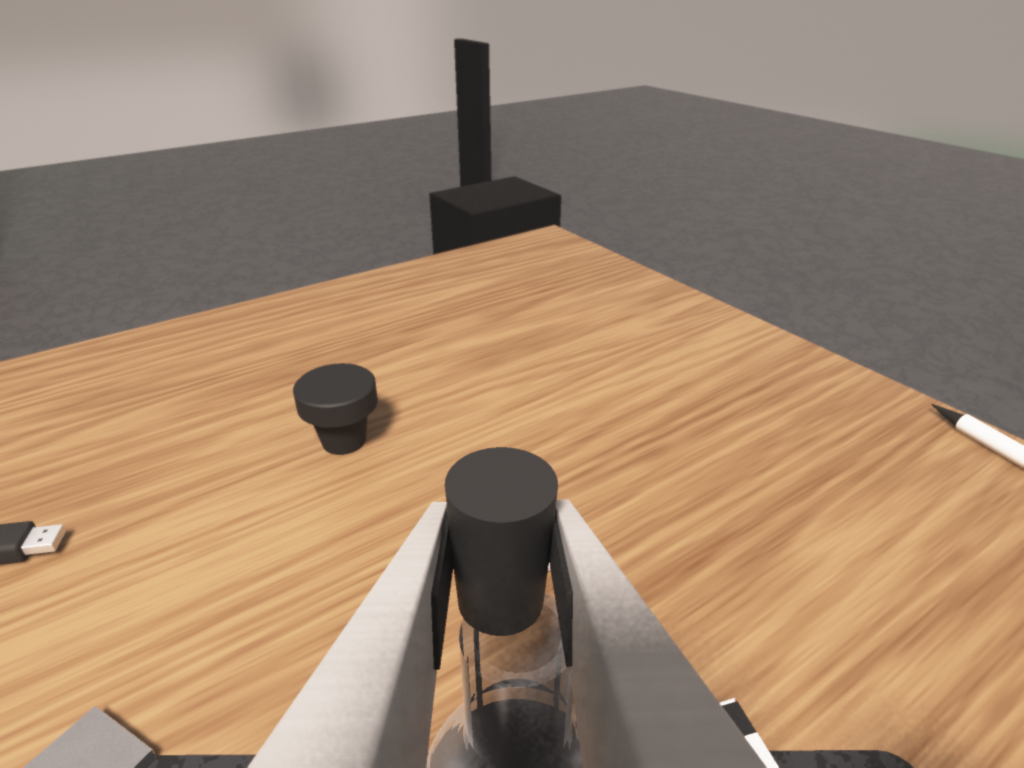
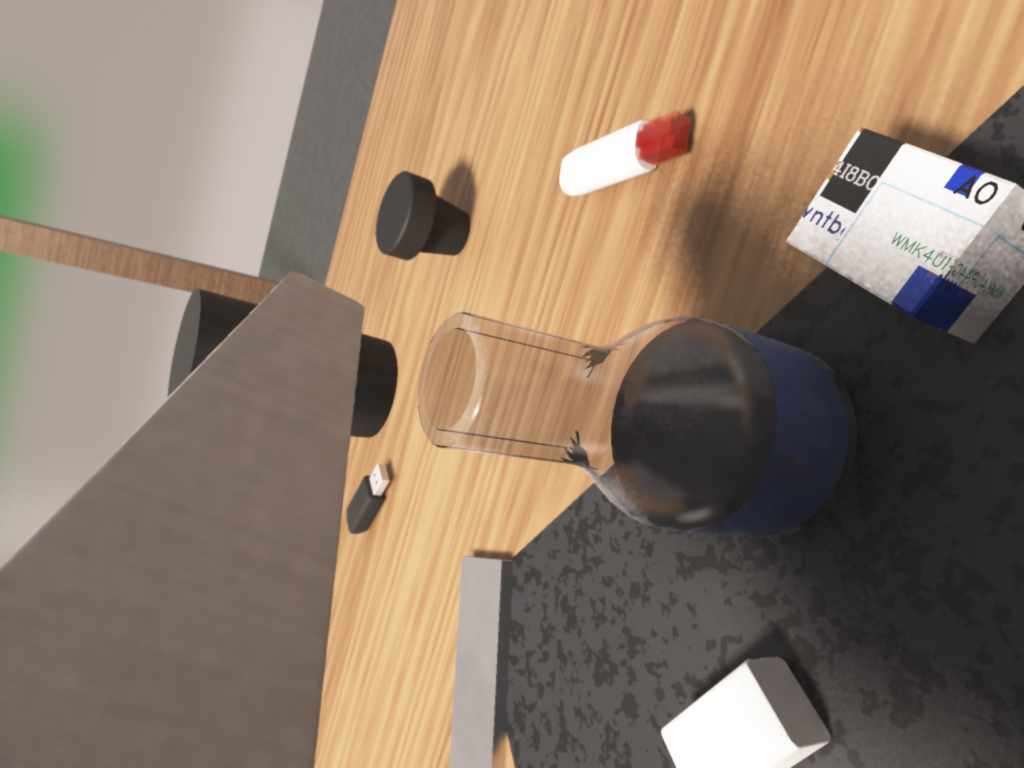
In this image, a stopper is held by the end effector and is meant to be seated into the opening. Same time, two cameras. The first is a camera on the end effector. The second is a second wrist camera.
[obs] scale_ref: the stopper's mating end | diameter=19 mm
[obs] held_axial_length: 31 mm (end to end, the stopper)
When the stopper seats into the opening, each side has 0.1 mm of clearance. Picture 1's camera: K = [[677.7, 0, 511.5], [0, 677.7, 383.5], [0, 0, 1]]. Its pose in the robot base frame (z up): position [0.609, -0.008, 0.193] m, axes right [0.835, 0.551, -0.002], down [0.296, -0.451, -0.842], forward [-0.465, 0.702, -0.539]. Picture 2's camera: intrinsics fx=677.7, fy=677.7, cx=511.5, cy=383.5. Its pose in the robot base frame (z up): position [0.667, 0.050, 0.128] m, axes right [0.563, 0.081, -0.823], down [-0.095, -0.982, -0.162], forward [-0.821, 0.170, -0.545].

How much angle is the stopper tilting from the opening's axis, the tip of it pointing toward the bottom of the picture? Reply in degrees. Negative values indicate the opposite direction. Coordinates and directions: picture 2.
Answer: 1

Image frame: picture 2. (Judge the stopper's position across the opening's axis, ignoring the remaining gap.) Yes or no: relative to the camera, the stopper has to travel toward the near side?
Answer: Yes

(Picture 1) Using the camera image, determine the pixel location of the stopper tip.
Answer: (500, 599)

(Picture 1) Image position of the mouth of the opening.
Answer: (518, 632)

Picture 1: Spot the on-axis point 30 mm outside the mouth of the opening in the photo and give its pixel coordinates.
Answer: (518, 531)

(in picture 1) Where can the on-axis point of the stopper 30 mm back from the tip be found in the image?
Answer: (501, 486)

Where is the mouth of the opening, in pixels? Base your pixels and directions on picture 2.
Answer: (448, 379)

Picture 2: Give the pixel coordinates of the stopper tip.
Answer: (375, 388)

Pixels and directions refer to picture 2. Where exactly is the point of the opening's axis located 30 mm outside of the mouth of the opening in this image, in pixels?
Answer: (284, 347)

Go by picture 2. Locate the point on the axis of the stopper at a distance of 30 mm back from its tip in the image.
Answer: (190, 355)

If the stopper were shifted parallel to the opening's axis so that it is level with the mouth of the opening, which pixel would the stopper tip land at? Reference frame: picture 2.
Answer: (441, 399)

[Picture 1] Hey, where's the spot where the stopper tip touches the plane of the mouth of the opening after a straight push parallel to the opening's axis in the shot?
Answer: (501, 641)

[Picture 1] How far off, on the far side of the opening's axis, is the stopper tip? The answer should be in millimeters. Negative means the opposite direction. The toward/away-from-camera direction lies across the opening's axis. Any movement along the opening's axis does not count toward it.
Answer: -2.1

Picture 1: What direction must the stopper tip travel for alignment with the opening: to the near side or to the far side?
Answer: Far side
